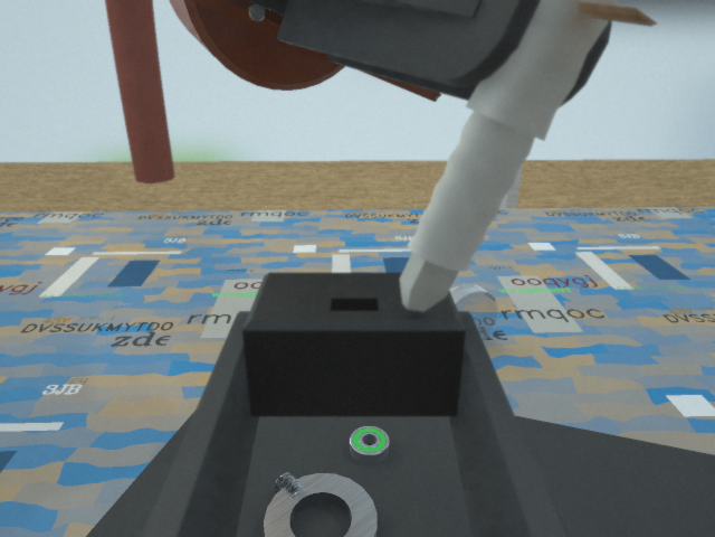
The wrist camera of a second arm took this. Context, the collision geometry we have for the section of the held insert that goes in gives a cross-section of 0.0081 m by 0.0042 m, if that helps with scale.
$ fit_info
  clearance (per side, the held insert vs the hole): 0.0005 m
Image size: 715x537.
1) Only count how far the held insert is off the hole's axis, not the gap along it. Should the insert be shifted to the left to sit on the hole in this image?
Yes
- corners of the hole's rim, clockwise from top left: [331, 298], [377, 298], [378, 310], [330, 310]
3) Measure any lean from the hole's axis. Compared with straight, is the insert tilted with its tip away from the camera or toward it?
It's tilted with its tip toward the camera.
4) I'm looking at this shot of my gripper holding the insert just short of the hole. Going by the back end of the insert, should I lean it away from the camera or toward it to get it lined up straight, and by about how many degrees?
Toward the camera, 2°
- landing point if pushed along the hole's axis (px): [412, 313]
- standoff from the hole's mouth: 1.2 mm
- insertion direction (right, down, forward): [0.00, 0.92, 0.40]
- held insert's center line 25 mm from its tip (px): [474, 184]
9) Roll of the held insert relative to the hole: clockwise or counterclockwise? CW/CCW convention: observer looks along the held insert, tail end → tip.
counterclockwise
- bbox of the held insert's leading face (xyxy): [402, 303, 423, 311]
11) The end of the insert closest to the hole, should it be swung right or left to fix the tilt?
It should be swung right.
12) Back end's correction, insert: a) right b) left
b
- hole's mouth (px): [354, 304]
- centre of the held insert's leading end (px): [413, 307]
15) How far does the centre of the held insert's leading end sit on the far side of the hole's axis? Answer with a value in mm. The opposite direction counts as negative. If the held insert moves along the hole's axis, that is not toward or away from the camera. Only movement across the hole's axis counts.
-2.9
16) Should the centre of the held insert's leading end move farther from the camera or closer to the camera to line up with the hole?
farther
